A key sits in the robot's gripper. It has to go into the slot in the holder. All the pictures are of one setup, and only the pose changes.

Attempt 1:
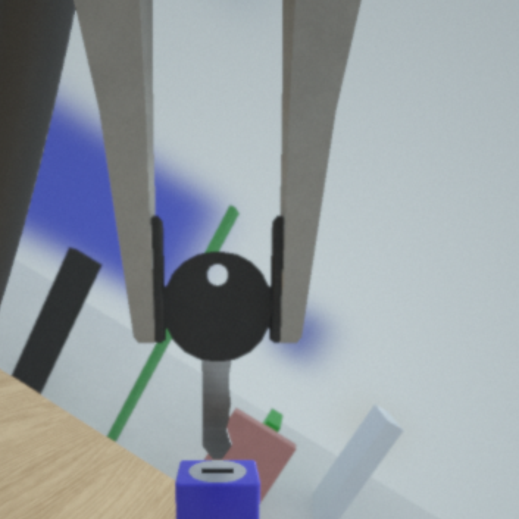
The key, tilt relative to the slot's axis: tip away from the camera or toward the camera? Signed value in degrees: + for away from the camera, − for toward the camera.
0
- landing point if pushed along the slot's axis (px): [217, 470]
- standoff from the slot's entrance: 3.1 mm

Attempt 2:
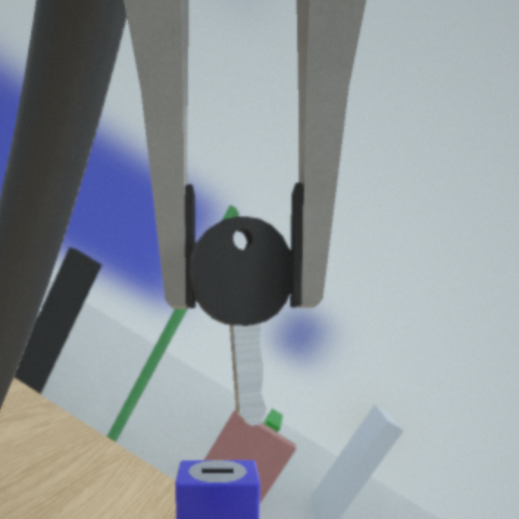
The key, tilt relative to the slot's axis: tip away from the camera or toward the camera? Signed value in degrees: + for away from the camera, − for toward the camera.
-2
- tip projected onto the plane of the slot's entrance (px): [251, 467]
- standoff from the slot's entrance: 10.1 mm

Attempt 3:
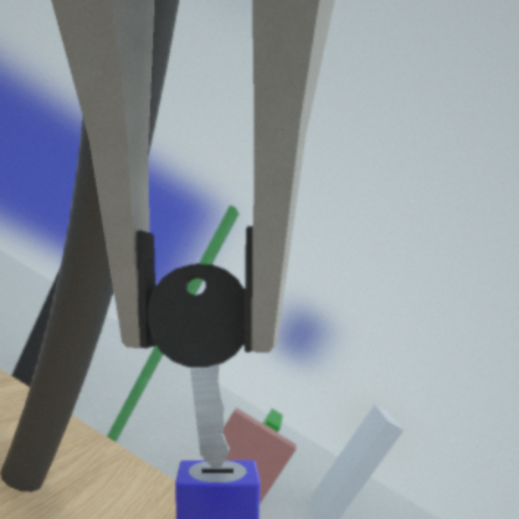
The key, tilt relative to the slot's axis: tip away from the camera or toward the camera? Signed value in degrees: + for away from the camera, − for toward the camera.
-11
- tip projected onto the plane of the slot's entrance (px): [217, 474]
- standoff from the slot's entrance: 1.8 mm

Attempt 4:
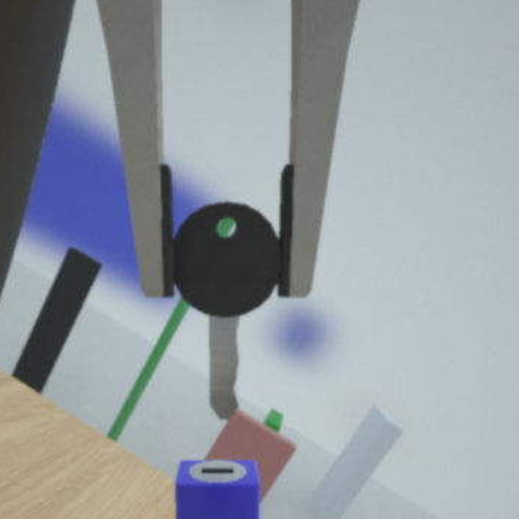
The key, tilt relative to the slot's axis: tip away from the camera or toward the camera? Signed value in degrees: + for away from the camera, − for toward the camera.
0
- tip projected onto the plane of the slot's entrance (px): [225, 470]
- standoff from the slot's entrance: 12.0 mm

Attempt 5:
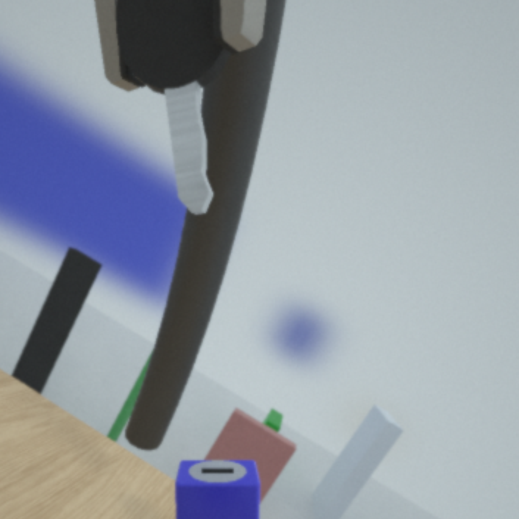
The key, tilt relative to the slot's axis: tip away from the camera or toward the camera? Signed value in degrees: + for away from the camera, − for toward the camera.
0
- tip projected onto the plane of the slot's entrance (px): [201, 470]
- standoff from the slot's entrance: 52.8 mm

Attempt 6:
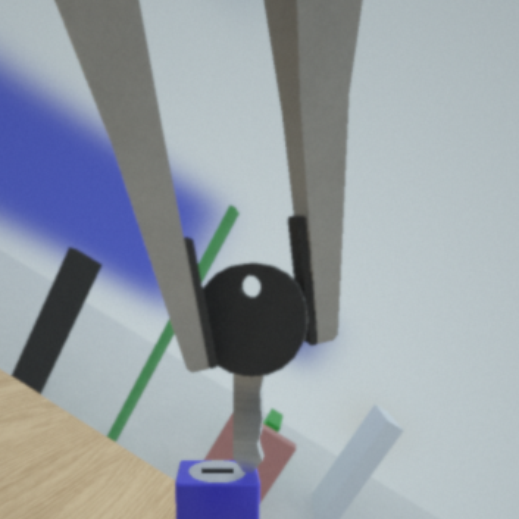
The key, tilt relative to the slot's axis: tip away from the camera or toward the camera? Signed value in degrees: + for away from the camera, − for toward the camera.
4
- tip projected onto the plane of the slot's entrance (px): [248, 473]
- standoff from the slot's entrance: 0.9 mm

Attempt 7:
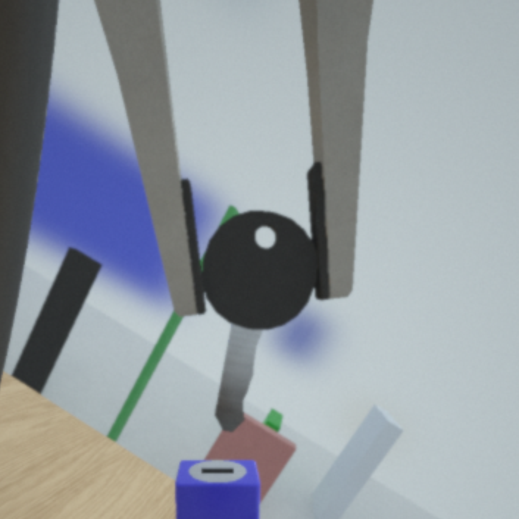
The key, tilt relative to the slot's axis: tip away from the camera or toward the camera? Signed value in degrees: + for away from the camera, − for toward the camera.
1
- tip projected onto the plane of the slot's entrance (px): [227, 476]
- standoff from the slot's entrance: 10.4 mm
